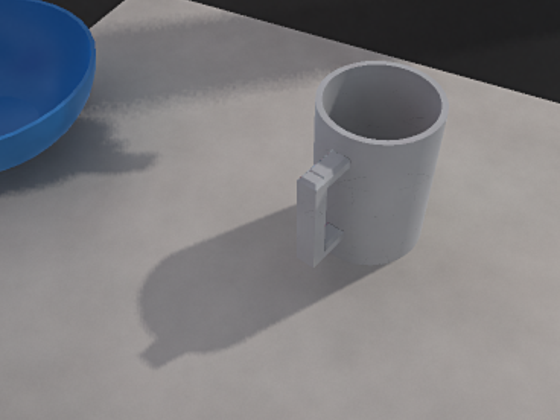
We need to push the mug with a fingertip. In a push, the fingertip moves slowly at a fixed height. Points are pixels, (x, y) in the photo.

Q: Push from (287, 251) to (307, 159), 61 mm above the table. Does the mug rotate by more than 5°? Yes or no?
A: Yes
